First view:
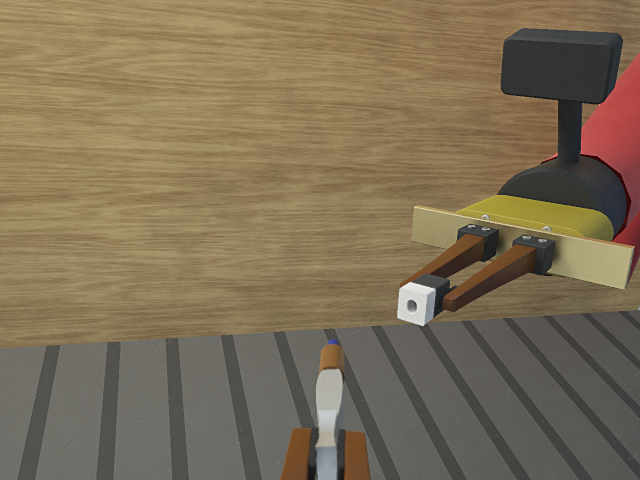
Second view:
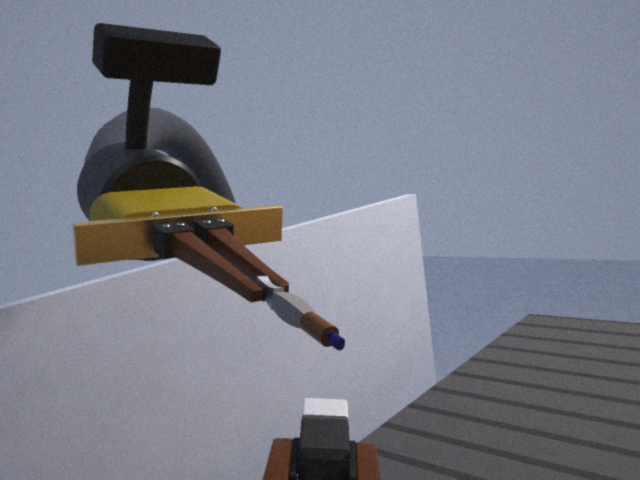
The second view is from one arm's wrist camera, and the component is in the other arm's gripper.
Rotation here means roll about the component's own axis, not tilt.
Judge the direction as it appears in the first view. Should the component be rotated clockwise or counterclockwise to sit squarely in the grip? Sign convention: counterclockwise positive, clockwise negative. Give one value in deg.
-6.8
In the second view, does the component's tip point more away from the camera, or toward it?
toward
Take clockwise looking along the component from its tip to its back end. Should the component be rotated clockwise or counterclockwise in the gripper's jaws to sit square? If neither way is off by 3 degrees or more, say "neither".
counterclockwise
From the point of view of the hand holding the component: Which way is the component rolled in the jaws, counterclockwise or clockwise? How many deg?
6.8 degrees counterclockwise
